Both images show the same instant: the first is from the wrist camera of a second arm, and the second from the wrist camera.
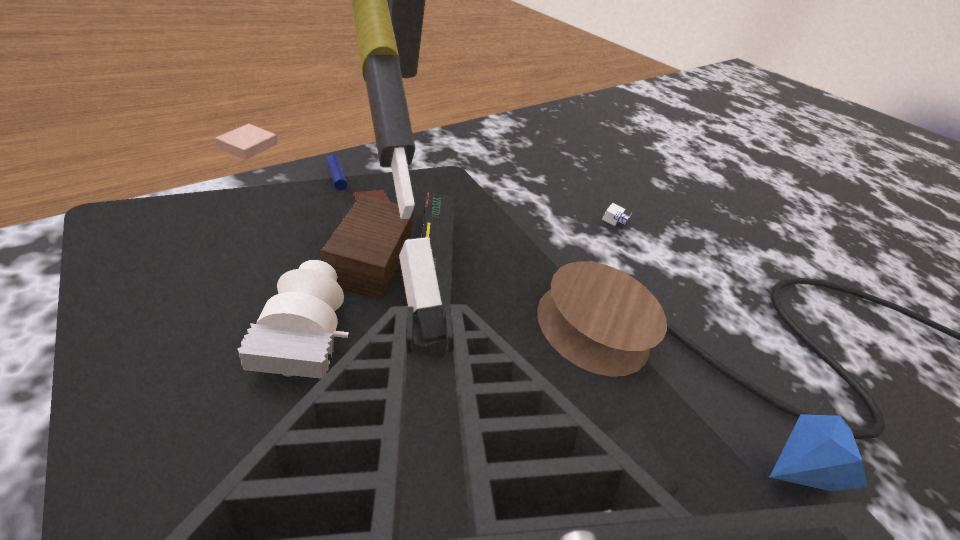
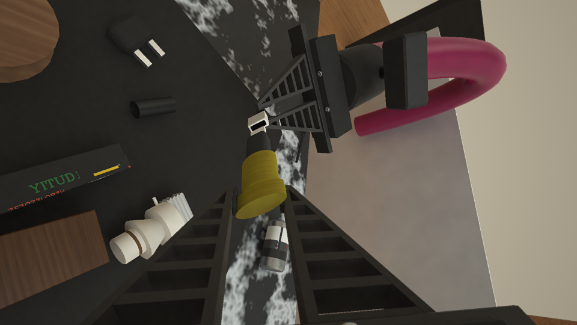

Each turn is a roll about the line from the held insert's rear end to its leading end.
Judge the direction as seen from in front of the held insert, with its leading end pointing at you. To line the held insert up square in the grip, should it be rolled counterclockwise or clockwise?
Counterclockwise

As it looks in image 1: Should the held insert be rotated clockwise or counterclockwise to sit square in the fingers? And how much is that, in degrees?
Counterclockwise, 27°
